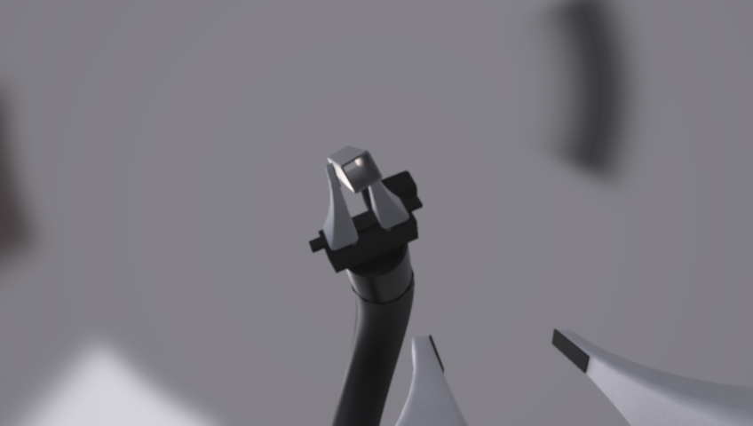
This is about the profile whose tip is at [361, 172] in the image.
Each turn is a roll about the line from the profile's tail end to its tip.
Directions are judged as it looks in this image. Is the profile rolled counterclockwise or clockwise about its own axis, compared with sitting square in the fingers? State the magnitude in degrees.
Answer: Counterclockwise, 8.4°
